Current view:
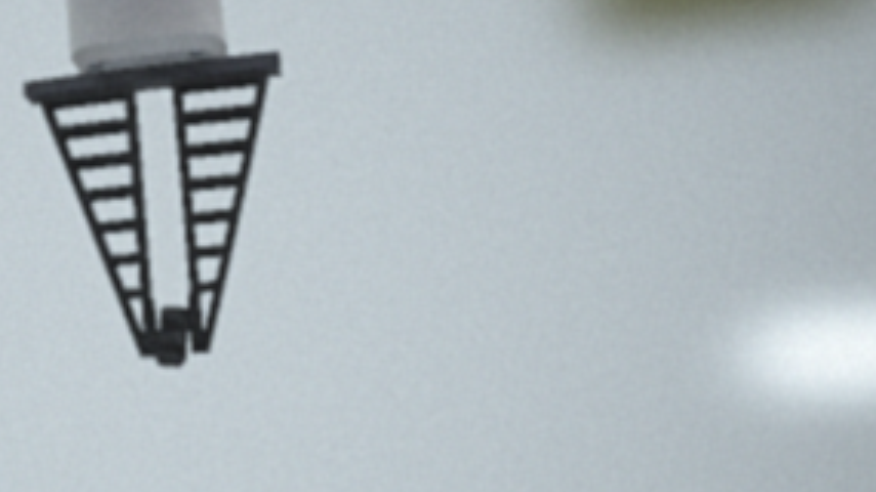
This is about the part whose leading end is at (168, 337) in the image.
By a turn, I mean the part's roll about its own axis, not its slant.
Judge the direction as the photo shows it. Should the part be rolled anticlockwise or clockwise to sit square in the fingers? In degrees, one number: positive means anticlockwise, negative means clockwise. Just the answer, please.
10
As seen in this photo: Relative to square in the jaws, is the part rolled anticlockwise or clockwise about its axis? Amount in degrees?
10° clockwise
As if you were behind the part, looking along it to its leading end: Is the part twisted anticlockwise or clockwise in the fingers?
Anticlockwise
